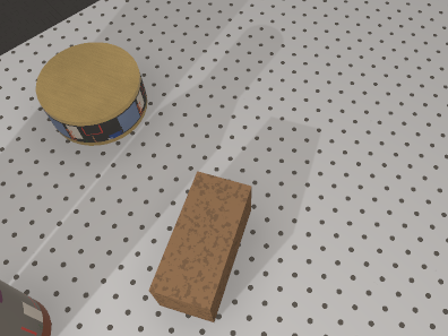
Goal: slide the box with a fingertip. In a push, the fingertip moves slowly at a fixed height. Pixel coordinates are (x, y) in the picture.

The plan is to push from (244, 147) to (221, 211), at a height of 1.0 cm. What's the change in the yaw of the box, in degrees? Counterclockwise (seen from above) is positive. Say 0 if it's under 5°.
0
